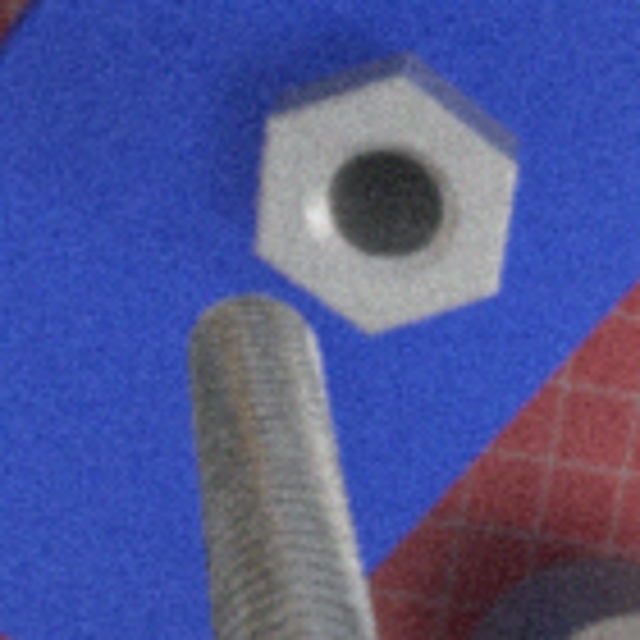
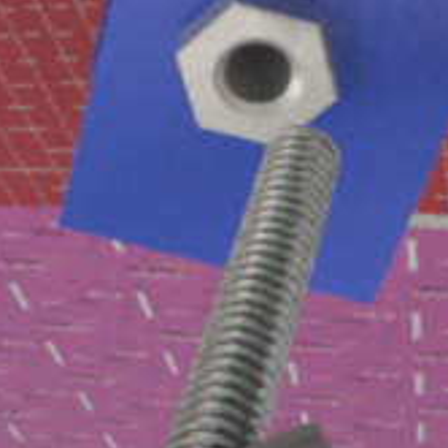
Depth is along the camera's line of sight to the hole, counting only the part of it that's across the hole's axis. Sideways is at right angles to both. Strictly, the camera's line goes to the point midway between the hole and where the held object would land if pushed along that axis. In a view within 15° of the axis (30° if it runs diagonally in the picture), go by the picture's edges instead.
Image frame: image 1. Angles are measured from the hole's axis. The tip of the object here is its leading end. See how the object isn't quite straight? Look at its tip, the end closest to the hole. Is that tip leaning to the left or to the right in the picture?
Left

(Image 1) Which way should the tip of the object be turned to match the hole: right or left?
Right

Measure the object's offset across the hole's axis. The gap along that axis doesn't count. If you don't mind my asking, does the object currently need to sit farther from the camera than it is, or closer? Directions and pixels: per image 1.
closer

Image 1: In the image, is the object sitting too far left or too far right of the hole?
Left

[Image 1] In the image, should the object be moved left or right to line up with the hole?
Right
